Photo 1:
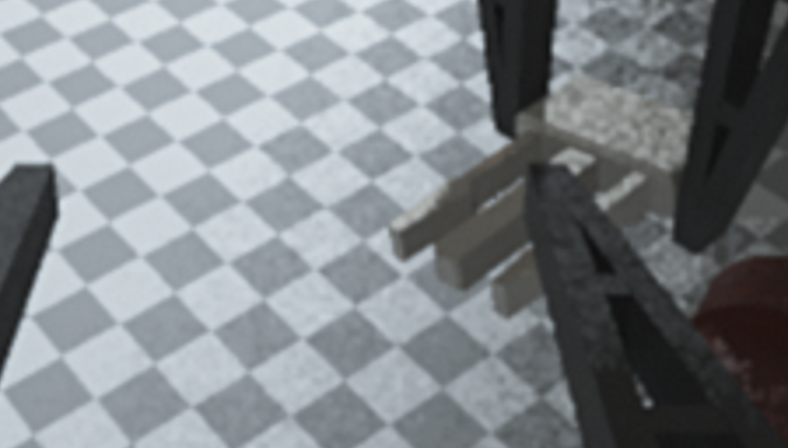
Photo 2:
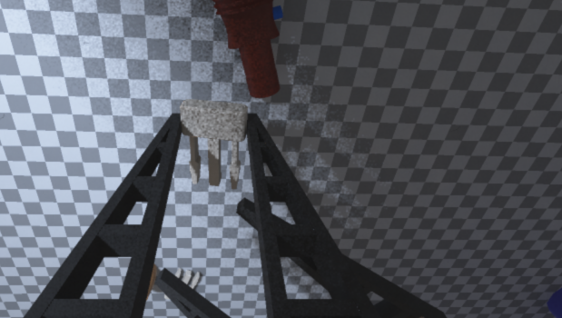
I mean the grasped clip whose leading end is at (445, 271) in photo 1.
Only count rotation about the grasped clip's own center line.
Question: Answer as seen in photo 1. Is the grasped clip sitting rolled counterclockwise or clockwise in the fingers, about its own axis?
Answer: Counterclockwise
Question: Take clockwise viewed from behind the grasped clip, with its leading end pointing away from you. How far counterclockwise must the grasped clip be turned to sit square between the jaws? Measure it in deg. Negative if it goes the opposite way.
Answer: 11
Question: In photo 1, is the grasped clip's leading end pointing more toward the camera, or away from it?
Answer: Toward
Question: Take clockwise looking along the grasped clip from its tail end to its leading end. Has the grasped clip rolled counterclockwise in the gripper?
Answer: No
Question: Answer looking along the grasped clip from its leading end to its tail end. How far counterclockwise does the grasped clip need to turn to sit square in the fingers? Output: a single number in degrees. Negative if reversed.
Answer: -11
